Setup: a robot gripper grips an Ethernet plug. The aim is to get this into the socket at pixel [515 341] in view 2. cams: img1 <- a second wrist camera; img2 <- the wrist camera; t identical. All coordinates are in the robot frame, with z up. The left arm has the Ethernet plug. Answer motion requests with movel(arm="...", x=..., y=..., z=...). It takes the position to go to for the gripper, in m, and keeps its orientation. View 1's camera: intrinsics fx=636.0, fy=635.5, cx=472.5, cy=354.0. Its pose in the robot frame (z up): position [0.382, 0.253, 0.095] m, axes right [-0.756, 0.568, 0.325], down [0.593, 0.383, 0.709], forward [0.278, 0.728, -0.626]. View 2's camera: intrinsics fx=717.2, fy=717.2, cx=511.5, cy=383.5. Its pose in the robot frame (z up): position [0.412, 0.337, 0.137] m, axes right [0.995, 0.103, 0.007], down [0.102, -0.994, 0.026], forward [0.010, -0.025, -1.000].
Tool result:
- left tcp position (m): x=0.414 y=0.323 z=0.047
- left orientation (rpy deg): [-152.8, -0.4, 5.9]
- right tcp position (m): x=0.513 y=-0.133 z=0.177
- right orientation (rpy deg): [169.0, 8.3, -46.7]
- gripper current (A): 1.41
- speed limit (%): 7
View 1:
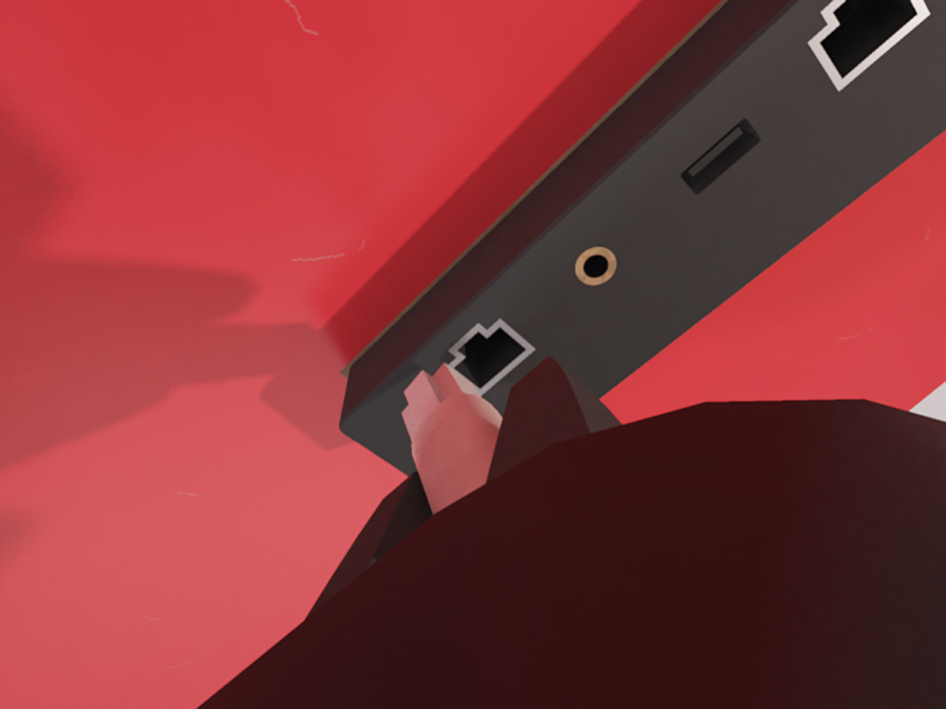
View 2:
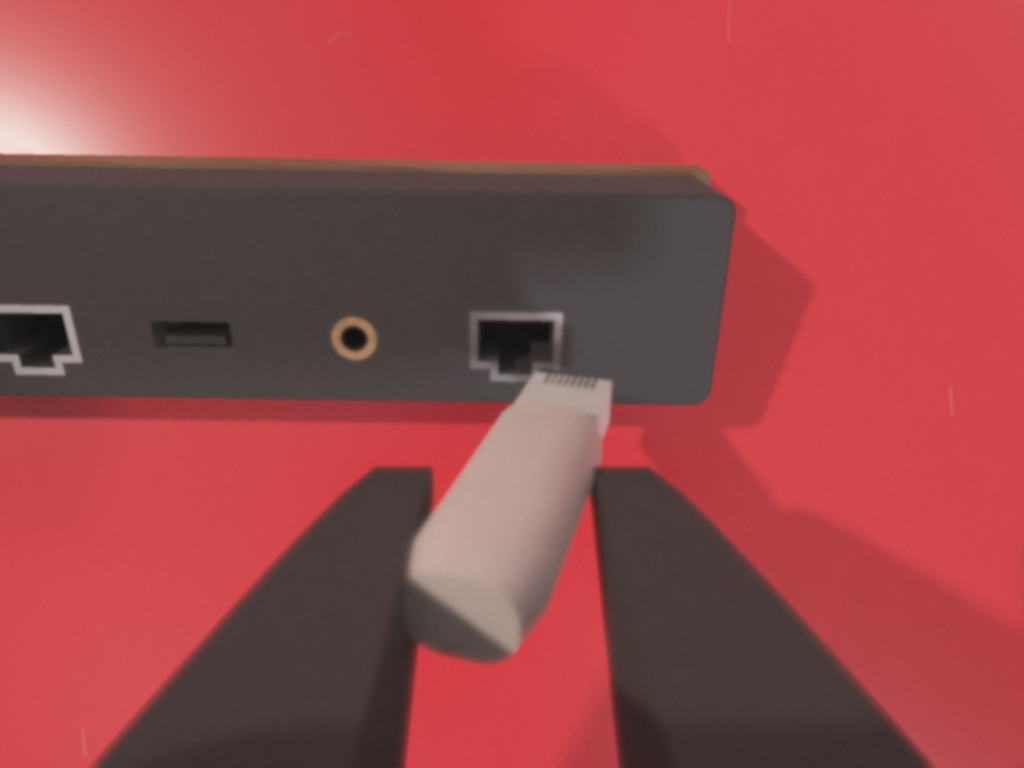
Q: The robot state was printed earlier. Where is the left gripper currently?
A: x=0.414 y=0.323 z=0.047
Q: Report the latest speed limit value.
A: 7%
